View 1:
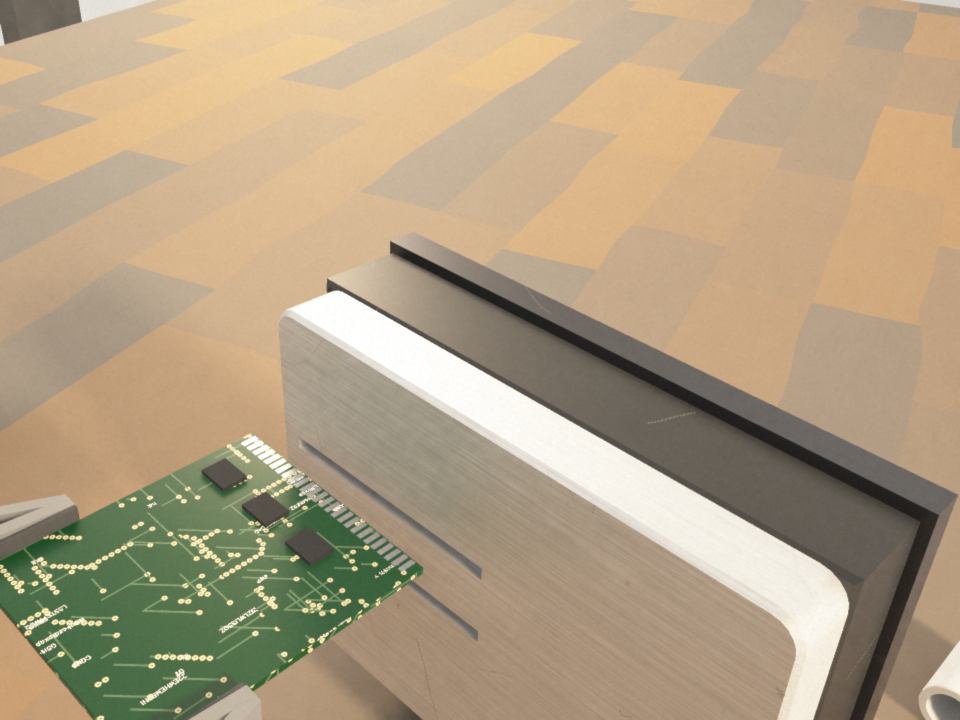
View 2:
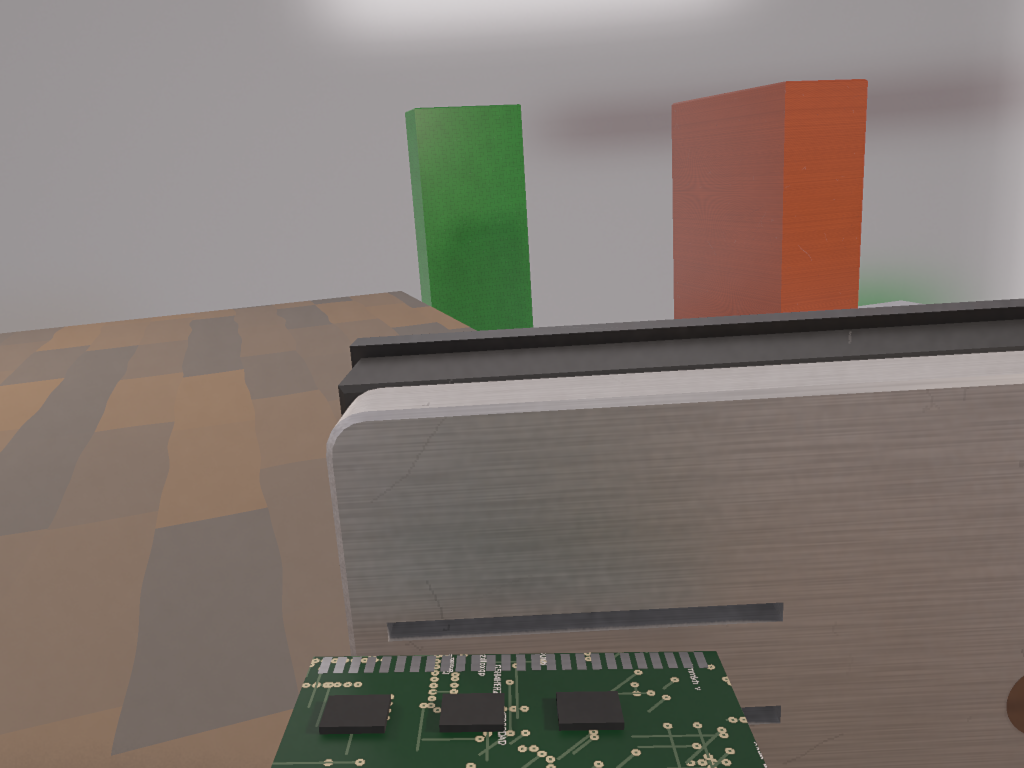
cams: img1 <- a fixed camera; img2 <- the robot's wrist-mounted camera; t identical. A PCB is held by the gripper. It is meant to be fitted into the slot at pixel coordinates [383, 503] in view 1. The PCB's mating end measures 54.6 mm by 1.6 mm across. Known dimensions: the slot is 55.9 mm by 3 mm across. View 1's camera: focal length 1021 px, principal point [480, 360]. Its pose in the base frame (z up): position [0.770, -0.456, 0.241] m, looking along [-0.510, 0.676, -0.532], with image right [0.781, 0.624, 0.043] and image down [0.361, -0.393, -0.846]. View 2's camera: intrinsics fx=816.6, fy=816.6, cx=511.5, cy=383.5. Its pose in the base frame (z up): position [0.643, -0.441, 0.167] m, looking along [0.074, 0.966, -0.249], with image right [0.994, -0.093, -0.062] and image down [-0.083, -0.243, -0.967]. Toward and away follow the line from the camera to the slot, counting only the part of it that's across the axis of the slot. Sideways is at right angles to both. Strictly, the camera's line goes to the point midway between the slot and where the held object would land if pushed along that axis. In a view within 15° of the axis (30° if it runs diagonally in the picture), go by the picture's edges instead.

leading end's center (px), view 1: [332, 498]
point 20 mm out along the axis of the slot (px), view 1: [304, 549]
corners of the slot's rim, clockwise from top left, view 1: [298, 436], [481, 568], [481, 580], [299, 447]
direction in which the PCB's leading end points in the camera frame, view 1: [0.69, -0.37, 0.63]
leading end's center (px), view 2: [515, 658]
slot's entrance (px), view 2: [584, 622]
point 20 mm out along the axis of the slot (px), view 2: [597, 712]
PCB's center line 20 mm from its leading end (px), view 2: [517, 762]
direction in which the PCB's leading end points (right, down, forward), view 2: [-0.01, -0.26, 0.97]
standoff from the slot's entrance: 5.3 mm
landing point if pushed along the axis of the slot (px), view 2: [515, 636]
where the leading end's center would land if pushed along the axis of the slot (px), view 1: [352, 487]
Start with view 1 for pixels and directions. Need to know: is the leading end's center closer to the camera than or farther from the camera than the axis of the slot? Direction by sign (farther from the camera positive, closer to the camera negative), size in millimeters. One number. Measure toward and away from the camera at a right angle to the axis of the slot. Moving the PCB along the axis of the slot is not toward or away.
8.0
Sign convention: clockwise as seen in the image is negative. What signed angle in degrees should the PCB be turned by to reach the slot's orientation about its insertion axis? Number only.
3
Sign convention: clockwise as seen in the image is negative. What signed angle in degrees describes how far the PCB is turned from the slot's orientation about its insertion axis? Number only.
-3
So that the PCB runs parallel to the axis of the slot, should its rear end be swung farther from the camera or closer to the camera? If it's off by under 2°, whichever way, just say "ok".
ok
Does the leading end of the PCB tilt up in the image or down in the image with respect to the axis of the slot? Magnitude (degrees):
up, 1°
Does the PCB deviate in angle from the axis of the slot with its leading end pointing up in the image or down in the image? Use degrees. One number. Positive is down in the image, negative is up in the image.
-1
